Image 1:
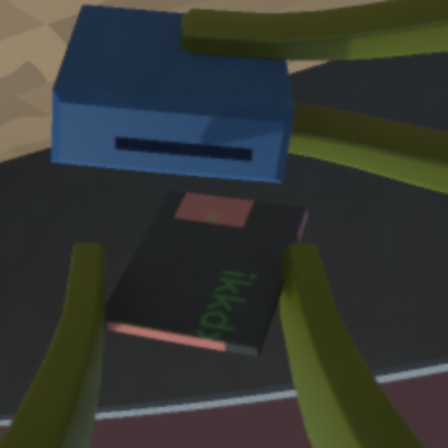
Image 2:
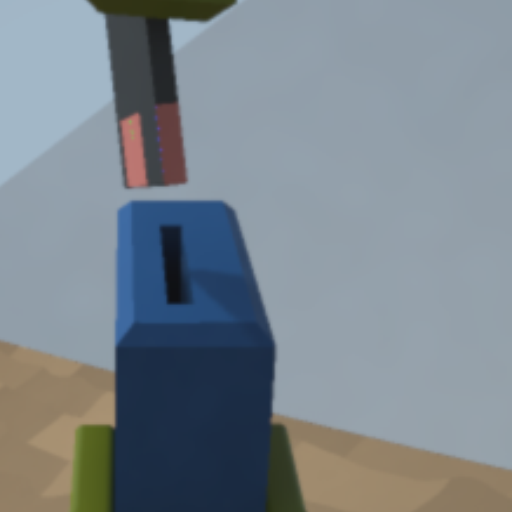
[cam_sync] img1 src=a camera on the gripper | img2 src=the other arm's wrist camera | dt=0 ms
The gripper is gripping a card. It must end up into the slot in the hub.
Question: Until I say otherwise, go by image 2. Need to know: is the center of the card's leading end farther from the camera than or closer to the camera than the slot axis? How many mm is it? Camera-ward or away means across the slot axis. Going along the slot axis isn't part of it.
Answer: 9.7 mm closer

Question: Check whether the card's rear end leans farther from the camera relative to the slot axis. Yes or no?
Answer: Yes

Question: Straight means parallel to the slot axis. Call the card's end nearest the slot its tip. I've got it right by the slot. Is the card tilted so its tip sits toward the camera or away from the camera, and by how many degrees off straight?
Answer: Tip toward the camera, 16°

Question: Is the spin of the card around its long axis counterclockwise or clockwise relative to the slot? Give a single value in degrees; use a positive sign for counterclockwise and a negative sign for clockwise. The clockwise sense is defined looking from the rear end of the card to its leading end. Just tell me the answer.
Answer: 9

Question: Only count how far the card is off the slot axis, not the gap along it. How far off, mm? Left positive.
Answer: 2.5 mm

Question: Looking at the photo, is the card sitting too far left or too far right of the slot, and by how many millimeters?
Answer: Too far left, 2.5 mm

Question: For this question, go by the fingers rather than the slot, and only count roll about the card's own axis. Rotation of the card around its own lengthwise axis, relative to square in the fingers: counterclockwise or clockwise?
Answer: Counterclockwise

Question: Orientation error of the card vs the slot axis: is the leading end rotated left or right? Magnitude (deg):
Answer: 7° right

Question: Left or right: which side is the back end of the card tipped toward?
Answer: Left
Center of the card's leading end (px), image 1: (237, 203)
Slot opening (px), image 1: (184, 149)
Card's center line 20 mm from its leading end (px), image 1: (202, 282)
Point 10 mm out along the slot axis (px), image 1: (182, 179)
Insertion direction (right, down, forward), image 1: [0.06, -0.40, 0.91]
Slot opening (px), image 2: (175, 261)
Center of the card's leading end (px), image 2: (152, 186)
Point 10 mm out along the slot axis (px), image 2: (176, 172)
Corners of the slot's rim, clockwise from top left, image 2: (159, 225), (182, 225), (194, 304), (167, 304)
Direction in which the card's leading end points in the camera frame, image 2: [0.11, 0.99, -0.01]
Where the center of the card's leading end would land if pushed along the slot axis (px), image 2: (151, 294)
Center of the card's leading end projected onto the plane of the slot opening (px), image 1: (236, 167)
